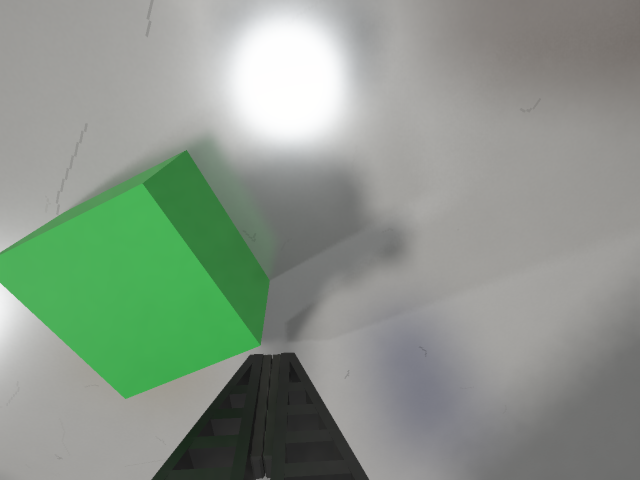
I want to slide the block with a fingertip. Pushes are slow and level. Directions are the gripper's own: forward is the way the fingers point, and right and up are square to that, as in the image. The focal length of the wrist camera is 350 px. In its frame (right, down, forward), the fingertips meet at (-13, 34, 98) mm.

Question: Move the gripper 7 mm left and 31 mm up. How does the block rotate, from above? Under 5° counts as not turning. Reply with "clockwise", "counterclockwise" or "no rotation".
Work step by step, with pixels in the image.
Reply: The push goes from (273, 363) to (232, 269).
In the image, it goes mostly up.
The center of mass is at (156, 274). Projected to the push's height, it's at (165, 260).
The push's line passes right of the center of mass.
Pushing up, right of the center of mass, turns it counterclockwise.
Answer: counterclockwise
